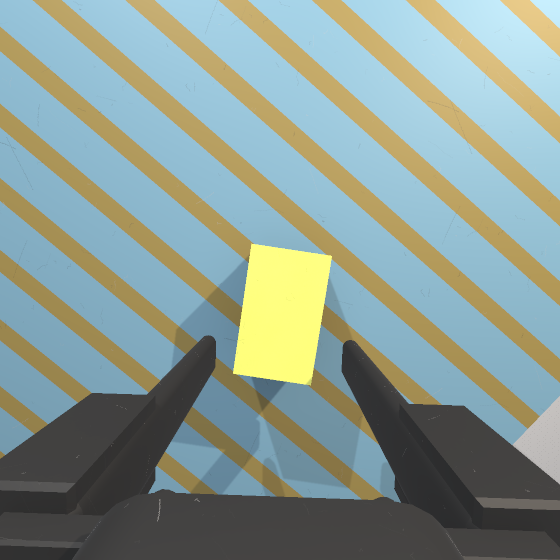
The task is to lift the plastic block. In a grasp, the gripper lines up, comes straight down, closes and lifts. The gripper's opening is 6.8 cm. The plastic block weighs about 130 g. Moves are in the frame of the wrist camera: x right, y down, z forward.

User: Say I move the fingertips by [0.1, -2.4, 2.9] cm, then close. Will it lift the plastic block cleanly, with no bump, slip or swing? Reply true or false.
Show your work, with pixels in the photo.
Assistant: Open fingertips: [227, 305] and [333, 308]
Their height above the table: 1.6 cm
Way in: clear.
The fingers overlap it by 2.7 cm from their tips.
Width at the pads: 4.5 cm
Once gripped, the pads press on it about 5° from head-on.
Weight: about 130 g
Center of mass: [281, 308], 0.1 cm horizontally from the middle of where it's gripped
The pads can hold that.
Answer: true

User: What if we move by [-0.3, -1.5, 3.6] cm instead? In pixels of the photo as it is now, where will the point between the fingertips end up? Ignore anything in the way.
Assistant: [275, 318]

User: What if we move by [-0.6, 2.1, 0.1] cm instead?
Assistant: [268, 393]
